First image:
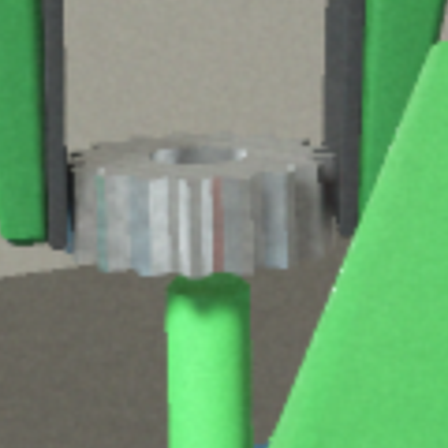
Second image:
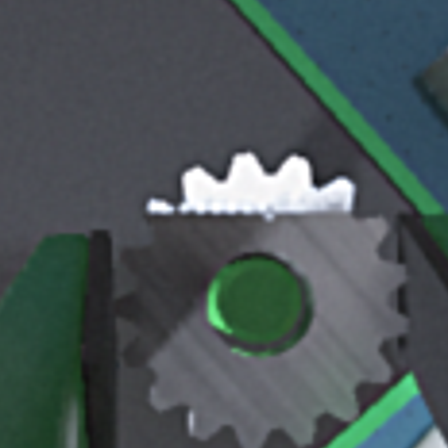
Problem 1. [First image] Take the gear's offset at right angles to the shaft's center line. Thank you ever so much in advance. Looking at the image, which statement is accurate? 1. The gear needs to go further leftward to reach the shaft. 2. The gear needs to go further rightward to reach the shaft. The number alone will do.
2

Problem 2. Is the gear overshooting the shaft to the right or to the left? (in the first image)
left
